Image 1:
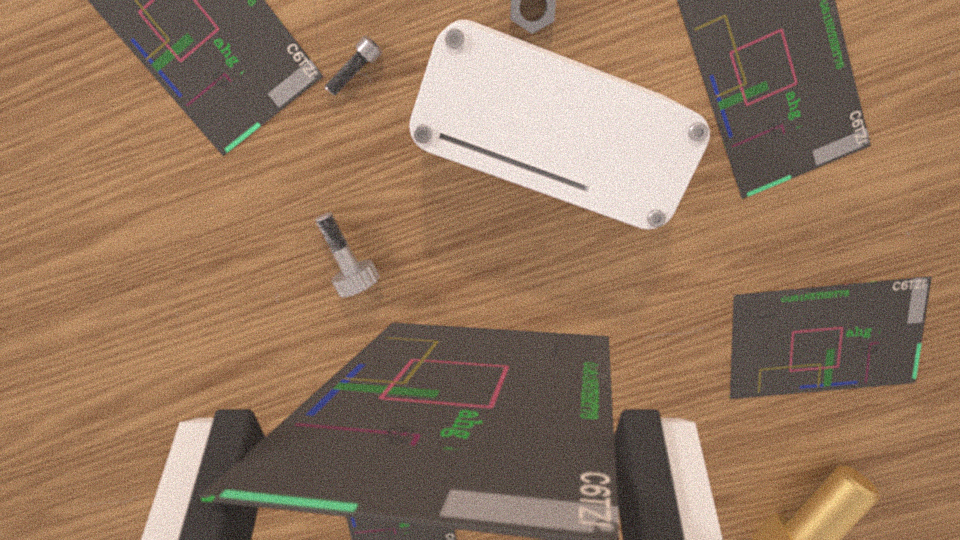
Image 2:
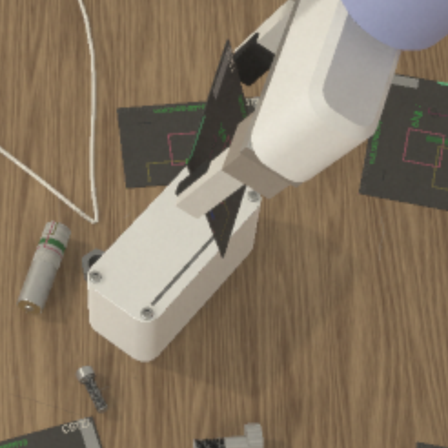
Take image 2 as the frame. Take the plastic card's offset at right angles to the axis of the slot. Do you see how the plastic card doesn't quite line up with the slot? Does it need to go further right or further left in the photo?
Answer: It needs to go further left.

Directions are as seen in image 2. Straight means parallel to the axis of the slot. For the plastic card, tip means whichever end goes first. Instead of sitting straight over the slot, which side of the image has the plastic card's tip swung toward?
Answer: Right

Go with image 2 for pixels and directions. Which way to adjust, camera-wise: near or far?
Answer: Far.

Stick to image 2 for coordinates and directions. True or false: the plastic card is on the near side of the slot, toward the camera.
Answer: True

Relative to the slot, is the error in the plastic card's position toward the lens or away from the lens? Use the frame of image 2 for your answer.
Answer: Toward the lens

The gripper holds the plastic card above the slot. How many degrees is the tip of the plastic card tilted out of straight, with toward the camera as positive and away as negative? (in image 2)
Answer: -7.5°

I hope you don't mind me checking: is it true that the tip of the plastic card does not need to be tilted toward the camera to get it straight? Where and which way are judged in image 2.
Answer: No

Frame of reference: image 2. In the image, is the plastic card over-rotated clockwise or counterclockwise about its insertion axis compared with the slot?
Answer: counterclockwise

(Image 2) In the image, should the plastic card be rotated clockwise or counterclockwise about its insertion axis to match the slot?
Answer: clockwise

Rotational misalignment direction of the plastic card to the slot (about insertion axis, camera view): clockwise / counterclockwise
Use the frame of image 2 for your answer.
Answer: counterclockwise
